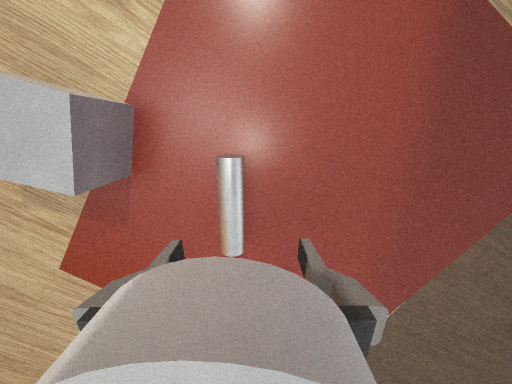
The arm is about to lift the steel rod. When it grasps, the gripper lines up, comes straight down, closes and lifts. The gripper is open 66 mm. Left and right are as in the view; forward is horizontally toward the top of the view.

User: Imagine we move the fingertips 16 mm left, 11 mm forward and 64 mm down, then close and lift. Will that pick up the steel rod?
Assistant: Yes
